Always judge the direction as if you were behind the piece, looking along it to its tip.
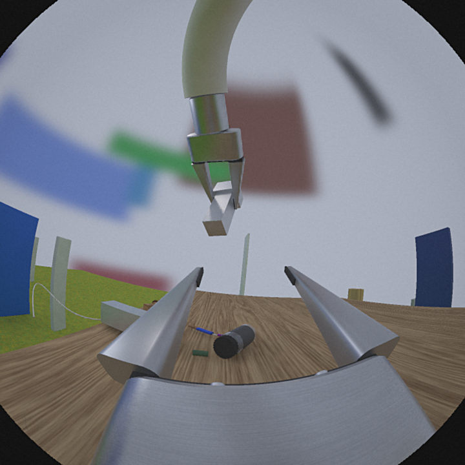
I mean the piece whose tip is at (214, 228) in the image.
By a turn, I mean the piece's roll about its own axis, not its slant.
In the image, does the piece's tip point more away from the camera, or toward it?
Toward
